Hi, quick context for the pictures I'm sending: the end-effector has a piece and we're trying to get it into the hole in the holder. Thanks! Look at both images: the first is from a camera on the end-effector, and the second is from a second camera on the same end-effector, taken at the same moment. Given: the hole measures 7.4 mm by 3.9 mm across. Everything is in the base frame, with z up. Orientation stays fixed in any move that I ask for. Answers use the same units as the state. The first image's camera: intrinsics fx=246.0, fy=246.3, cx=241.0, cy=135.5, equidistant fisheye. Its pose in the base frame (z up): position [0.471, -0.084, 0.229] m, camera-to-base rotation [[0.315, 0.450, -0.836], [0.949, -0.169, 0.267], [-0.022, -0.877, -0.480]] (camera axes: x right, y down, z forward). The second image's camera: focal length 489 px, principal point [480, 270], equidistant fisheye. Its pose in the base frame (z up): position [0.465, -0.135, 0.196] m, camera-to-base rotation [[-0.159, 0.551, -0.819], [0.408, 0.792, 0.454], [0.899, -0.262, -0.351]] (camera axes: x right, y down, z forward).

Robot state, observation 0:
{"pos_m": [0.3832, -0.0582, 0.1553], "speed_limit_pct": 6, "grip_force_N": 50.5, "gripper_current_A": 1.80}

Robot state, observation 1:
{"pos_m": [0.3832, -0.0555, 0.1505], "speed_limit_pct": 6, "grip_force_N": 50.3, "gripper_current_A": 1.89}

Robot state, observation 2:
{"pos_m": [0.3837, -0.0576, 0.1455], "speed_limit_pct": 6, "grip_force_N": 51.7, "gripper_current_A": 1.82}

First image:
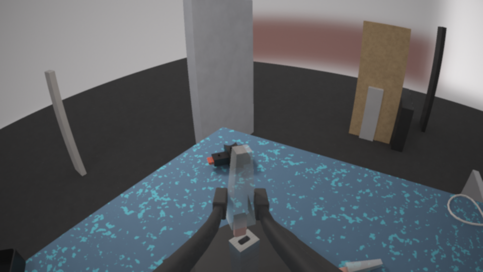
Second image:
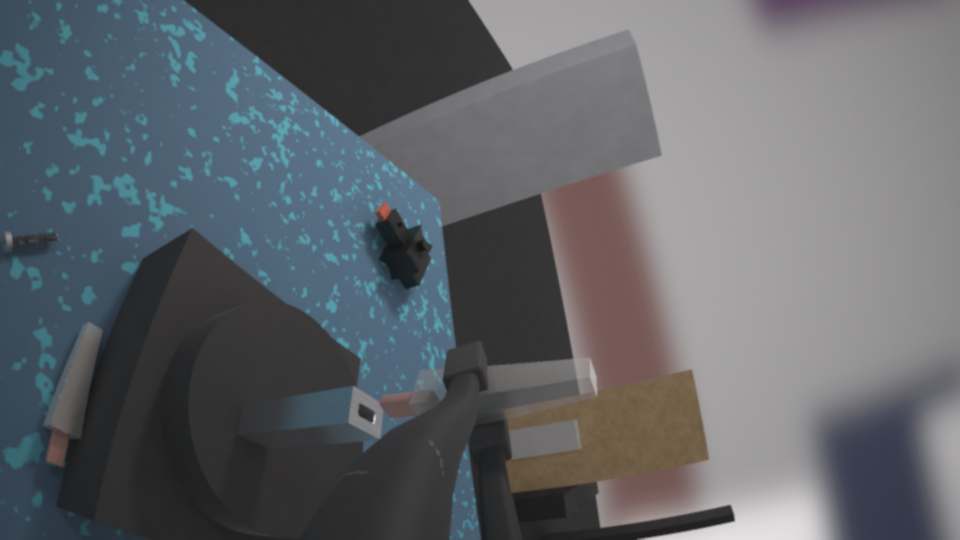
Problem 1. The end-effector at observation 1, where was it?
[0.3832, -0.0555, 0.1505]
